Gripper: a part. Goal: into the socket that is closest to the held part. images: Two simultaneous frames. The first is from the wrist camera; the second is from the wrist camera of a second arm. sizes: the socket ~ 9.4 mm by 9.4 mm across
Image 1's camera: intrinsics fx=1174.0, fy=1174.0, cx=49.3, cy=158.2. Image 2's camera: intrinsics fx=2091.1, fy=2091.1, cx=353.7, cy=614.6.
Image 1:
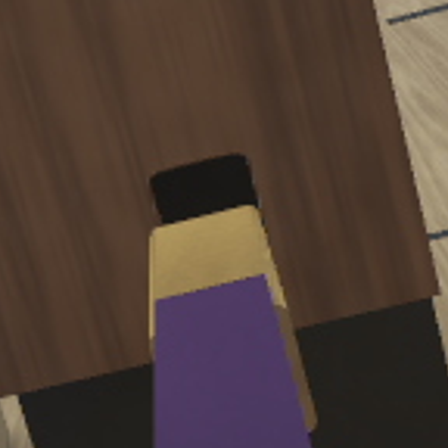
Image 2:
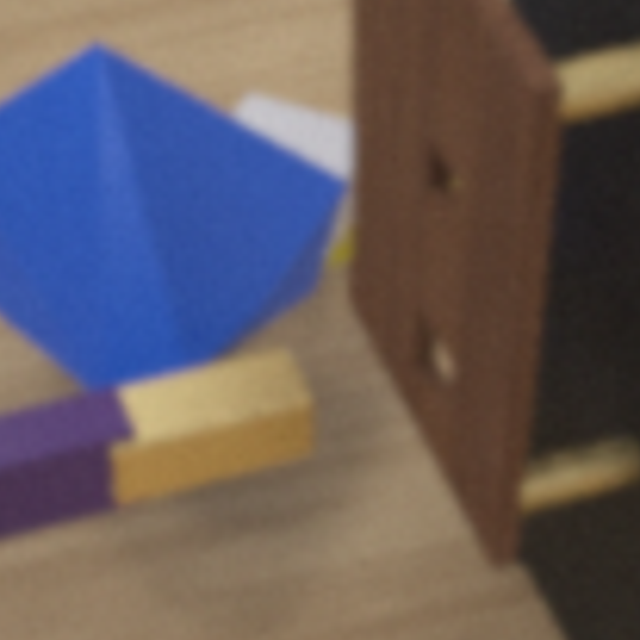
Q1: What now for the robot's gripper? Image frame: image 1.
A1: It's lined up and straight, so push it straight in.
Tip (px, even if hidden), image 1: [215, 266]
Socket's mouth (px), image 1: [208, 210]
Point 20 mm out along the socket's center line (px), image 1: [219, 286]
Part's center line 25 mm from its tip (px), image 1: [236, 403]
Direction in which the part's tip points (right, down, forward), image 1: [0.09, -0.25, 0.97]
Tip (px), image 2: [299, 400]
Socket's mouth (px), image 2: [432, 366]
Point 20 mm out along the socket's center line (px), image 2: [261, 411]
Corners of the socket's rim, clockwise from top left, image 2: [418, 307], [450, 364], [447, 425], [415, 369]
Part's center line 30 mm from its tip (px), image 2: [31, 470]
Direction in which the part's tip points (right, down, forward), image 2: [0.94, -0.27, 0.23]
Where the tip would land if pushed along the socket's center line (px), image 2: [432, 365]
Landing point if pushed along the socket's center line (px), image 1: [206, 210]
